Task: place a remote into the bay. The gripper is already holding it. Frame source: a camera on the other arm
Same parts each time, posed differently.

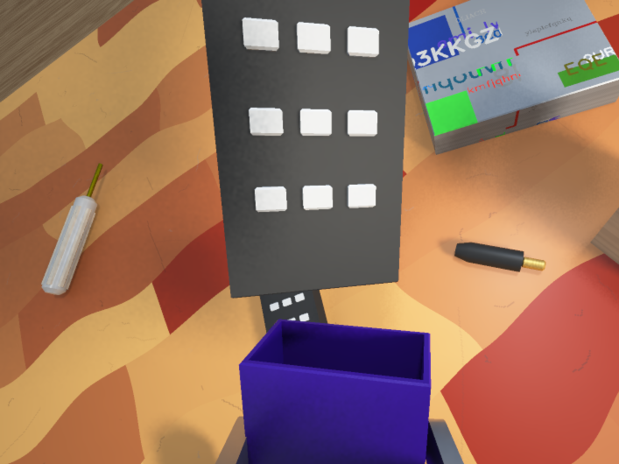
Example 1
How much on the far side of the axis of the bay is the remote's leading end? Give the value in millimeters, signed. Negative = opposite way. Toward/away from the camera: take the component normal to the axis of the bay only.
0.8
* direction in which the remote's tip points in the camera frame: [0.00, 0.96, 0.29]

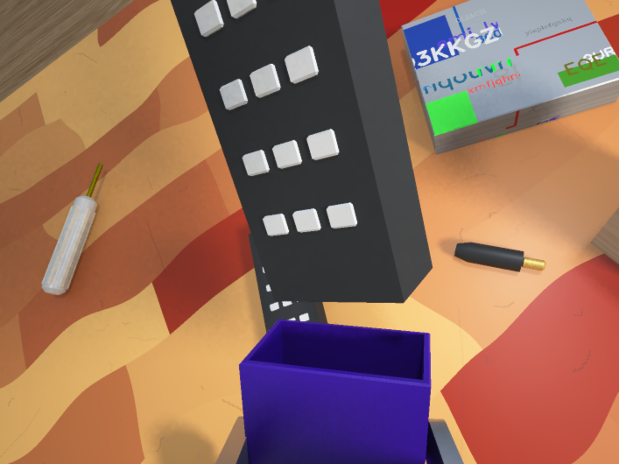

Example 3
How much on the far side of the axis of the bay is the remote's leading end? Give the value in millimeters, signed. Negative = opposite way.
3.4
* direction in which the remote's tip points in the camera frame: [0.25, 0.92, 0.30]
